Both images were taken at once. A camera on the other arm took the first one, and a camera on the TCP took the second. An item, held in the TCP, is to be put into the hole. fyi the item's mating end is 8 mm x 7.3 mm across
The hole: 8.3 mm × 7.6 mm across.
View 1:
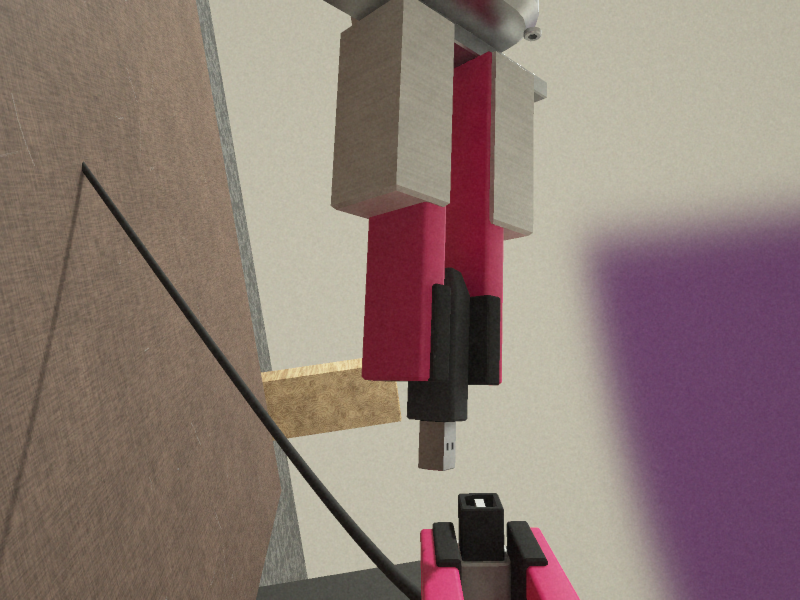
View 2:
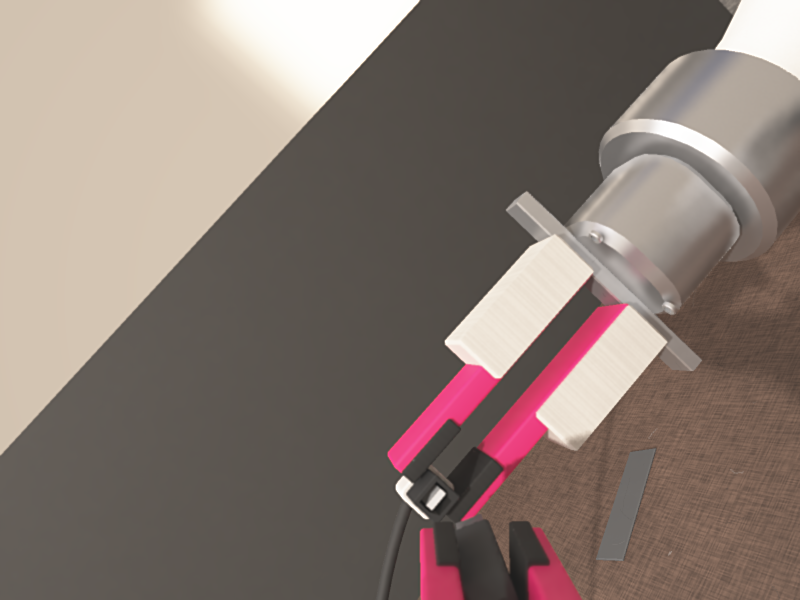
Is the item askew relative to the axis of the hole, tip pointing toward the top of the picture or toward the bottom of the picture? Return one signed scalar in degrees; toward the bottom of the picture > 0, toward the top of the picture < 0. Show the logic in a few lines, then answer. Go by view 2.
Tip at (472, 529)
30 mm back along its center line: (485, 576)
If it were straight, that would be at (506, 562)
The difference has a component of 14.3 px toward the bottom of the picture
At about 4.29 px/mm, that's 14.3 / 4.29 = 3.3 mm
Its back end leans asin(3.3 / 30) = 6° that way, so its tip points toward the top of the picture
So: -6
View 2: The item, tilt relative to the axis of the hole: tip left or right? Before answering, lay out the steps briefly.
Tip at (472, 529)
30 mm back along its center line: (485, 576)
If it were straight, that would be at (506, 562)
The difference has a component of 20.8 px left
At about 3.96 px/mm, that's 20.8 / 3.96 = 5.3 mm
Its back end leans asin(5.3 / 30) = 10° that way, so its tip points right
So: Right
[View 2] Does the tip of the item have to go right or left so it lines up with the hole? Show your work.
Tip at (472, 529), hole at (436, 500)
Gap along the axis ≈ 8.7 mm
Pushed straight in, it lands at (464, 522)
Its miss has a component of 28.0 px right
Scale that way ≈ 3.19 px/mm
Offset = 28.0 / 3.19 = 8.8 mm
So: Left
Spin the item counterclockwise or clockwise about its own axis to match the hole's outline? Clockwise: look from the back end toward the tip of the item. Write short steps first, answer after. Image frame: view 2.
Across its tip, its midline runs from (460, 534) to (485, 524)
Matched to the hole, that would run from (463, 539) to (482, 519)
So it's rolled about 25° clockwise
So: Counterclockwise
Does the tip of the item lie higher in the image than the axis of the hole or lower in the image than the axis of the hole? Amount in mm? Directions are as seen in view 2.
Lower, 6.9 mm
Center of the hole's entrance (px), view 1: (480, 500)
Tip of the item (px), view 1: (435, 468)
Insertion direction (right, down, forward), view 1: [0.02, 1.00, 0.05]
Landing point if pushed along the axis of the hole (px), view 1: (436, 502)
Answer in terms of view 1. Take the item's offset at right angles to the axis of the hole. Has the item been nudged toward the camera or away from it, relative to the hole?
Toward it
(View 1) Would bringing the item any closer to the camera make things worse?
Yes
